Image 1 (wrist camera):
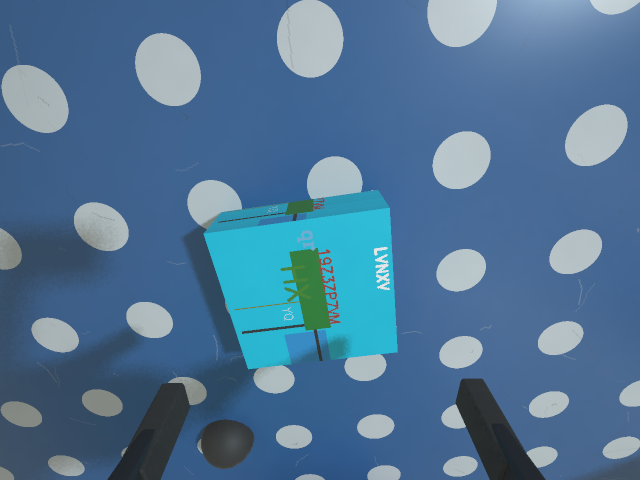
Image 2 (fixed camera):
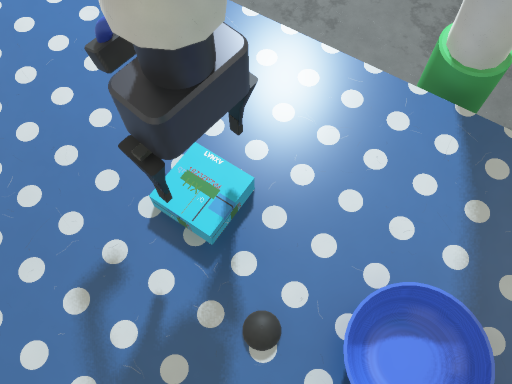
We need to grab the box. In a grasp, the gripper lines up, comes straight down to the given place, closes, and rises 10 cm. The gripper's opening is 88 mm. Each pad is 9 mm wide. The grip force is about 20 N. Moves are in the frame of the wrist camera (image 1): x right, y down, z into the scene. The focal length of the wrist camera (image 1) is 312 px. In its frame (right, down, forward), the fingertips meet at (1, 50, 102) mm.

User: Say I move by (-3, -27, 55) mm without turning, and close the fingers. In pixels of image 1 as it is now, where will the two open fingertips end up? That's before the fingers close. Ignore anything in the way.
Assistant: (227, 286) and (402, 284)

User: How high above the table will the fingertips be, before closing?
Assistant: 14 mm

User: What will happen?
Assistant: It's held firmly, and lifts cleanly.

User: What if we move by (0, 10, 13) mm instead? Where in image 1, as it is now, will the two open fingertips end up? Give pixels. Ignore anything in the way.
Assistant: (202, 405) and (441, 401)

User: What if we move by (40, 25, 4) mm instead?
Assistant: (309, 462) and (569, 458)

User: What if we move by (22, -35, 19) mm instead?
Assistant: (266, 280) and (492, 277)

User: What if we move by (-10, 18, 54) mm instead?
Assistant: (214, 377) and (390, 374)

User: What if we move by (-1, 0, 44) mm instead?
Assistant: (225, 348) and (414, 345)

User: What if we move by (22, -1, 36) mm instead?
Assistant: (271, 351) and (470, 348)

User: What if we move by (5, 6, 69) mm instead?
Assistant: (251, 343) and (411, 341)
